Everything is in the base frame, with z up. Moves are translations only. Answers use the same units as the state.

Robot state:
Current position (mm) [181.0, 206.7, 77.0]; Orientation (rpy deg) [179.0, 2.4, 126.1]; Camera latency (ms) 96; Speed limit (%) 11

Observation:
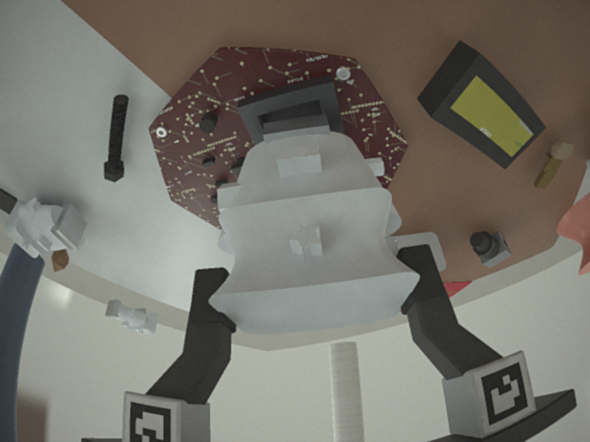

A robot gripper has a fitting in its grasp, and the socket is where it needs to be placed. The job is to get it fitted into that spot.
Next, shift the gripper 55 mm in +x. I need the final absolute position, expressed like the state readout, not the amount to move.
[236.0, 206.7, 77.0]
